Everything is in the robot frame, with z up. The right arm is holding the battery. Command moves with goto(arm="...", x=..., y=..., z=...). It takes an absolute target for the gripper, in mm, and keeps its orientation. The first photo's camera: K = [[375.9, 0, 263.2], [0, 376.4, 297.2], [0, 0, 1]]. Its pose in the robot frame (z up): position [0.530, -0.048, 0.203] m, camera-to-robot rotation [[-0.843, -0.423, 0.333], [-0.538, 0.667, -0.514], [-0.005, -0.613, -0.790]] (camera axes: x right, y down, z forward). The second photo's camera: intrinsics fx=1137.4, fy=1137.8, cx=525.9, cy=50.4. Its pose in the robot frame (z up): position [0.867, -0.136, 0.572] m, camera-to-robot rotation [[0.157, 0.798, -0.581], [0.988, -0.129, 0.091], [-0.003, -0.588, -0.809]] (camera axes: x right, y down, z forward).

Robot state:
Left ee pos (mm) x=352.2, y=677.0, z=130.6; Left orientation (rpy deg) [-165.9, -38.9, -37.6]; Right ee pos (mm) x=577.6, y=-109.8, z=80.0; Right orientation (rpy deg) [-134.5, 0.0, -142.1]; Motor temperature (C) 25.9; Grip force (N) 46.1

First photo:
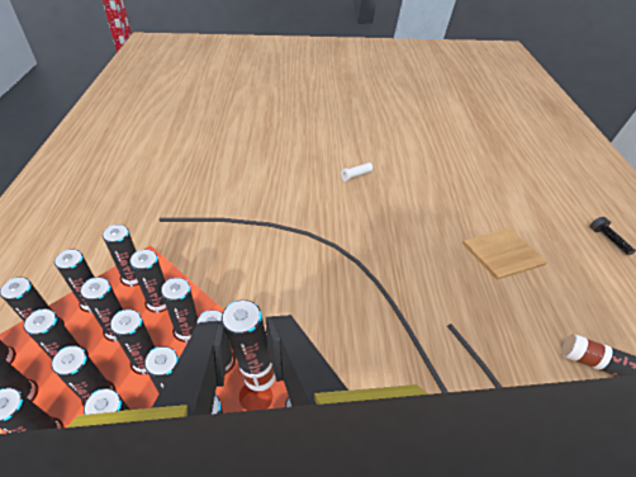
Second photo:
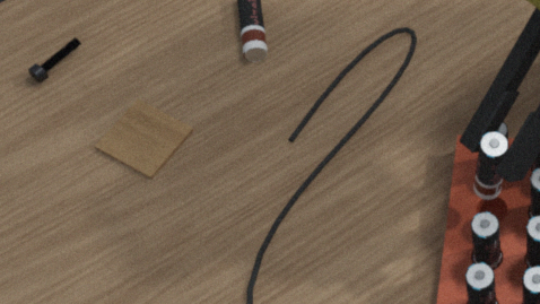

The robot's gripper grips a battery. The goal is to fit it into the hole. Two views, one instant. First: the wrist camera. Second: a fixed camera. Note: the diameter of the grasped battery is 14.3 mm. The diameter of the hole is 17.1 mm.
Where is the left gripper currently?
x=352.2, y=677.0, z=130.6
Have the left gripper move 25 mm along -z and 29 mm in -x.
goto(arm="left", x=323.2, y=677.0, z=105.6)
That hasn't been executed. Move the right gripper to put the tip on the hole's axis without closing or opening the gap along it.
goto(arm="right", x=579.3, y=-108.2, z=80.0)
